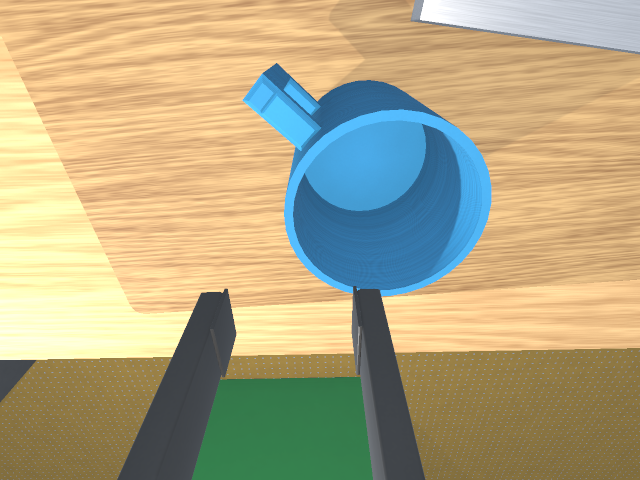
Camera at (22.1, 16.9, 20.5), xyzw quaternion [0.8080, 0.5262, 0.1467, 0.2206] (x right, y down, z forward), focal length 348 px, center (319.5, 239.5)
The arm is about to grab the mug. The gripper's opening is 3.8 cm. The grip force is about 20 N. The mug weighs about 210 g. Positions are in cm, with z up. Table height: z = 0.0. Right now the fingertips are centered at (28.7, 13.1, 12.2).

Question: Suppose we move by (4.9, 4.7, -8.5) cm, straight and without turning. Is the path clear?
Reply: No.

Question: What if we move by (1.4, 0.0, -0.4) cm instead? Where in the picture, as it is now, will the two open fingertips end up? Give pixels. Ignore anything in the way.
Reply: (256, 331) and (365, 328)

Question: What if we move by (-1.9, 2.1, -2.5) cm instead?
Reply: (272, 205) and (383, 203)

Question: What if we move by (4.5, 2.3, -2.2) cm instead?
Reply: (346, 332) and (436, 331)

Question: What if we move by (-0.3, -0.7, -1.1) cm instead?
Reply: (216, 290) and (326, 288)

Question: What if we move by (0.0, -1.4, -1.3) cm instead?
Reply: (205, 299) and (311, 297)

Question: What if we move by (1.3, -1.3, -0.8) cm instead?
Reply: (224, 333) and (329, 331)

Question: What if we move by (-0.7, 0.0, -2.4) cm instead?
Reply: (236, 254) and (340, 252)

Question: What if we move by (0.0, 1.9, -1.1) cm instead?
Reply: (288, 272) and (402, 269)
